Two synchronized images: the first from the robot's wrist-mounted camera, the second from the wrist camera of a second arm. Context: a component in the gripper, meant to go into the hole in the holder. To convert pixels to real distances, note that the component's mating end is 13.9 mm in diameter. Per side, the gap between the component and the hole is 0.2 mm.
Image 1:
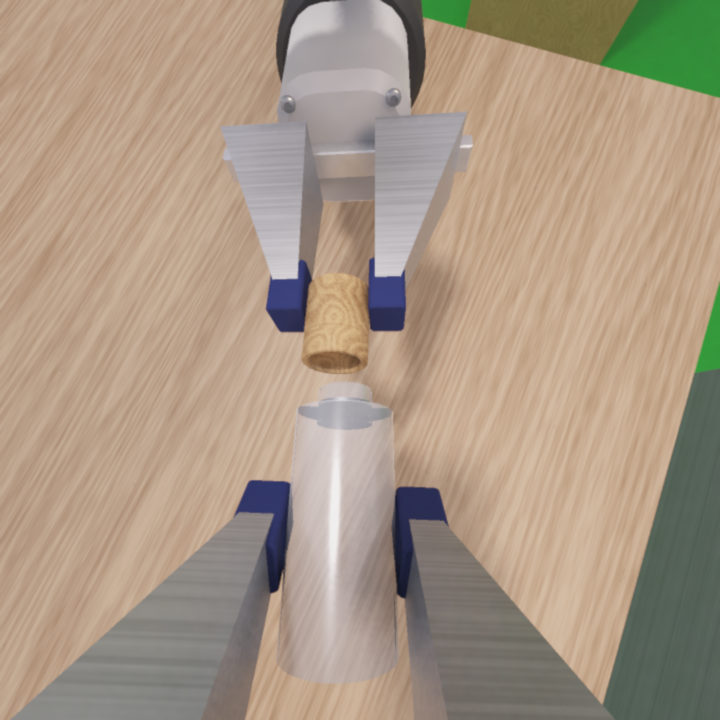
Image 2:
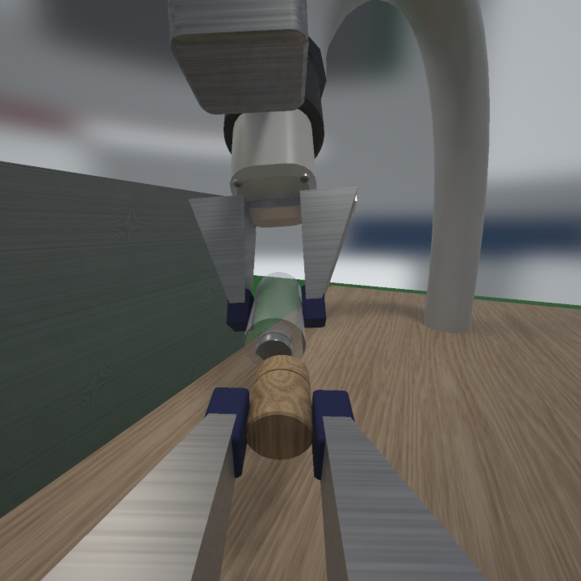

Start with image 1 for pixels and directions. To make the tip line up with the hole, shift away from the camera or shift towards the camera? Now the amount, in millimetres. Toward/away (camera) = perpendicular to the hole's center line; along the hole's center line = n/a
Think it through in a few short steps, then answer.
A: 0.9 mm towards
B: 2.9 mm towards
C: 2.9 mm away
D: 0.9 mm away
Image 1: tip at (345, 389), hole at (334, 363)
Image 2: tip at (273, 355), hole at (282, 376)
Let g be the gap along the axis, d the offset away from image 1's camera, and s the offset to the right in image 1
s ≈ 3.3 mm
In image 1 it looks 6.7 mm out along the axis: 0.93 g + 0.37 d - 0.01 s = 6.7
In image 2 it looks 7.3 mm out along the axis: 0.66 g - 0.74 d - 0.13 s = 7.3
Solving: g = 8.4 mm, d = -2.9 mm
=> C
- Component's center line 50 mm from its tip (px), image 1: (338, 621)
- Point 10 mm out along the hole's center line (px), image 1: (332, 397)
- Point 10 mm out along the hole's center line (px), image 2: (283, 357)
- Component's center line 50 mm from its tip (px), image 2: (278, 296)
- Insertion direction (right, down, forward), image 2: [-0.02, 0.41, -0.91]
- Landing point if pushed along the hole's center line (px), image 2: (272, 370)
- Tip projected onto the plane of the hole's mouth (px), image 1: (347, 359)
